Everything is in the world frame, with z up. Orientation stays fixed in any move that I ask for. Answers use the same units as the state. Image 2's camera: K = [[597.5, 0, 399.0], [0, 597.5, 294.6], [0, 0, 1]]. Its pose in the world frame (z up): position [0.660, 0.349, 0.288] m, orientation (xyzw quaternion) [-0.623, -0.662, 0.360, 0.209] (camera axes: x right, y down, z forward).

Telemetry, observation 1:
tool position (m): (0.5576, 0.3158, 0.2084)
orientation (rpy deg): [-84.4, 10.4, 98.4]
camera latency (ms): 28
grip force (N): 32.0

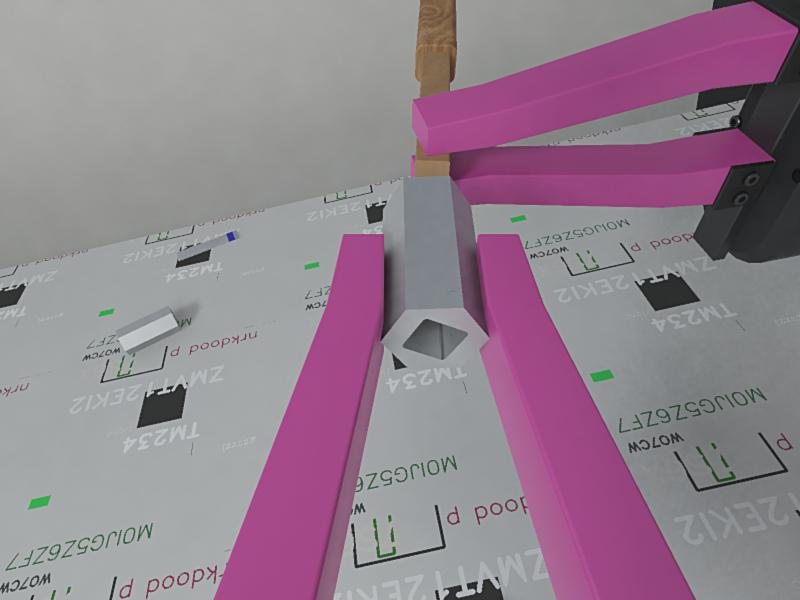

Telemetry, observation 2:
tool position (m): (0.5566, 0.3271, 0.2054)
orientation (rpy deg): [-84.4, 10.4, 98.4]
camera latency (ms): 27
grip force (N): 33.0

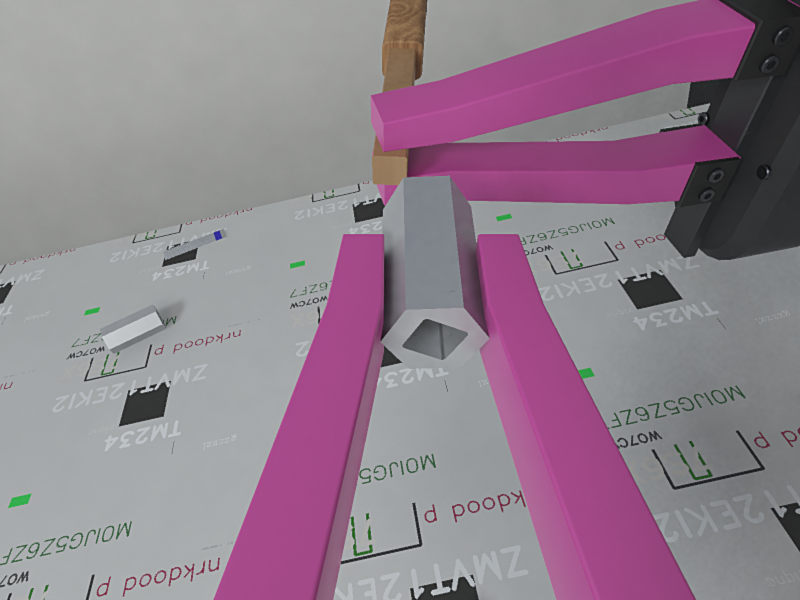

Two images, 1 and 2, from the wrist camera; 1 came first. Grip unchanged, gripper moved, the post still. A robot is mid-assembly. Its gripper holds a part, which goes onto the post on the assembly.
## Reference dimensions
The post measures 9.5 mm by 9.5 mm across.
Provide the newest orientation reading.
[-84.4, 10.4, 98.4]
